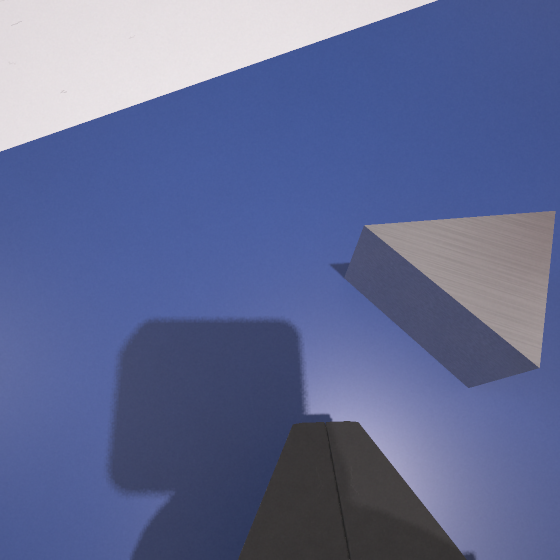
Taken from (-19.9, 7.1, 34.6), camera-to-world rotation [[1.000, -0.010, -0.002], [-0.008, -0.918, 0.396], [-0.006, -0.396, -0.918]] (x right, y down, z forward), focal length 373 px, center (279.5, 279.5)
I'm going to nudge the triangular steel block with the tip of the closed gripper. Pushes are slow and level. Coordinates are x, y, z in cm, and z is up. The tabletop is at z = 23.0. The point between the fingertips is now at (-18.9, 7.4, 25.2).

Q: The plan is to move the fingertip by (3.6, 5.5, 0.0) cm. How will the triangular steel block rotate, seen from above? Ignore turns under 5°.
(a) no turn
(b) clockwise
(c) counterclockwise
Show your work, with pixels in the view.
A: The push goes from (324, 428) to (439, 222).
In the view, it goes mostly up.
The center of mass is at (454, 288). Projected to the push's height, it's at (463, 280).
The push's line passes left of the center of mass.
Pushing up, left of the center of mass, turns it clockwise.
Answer: b
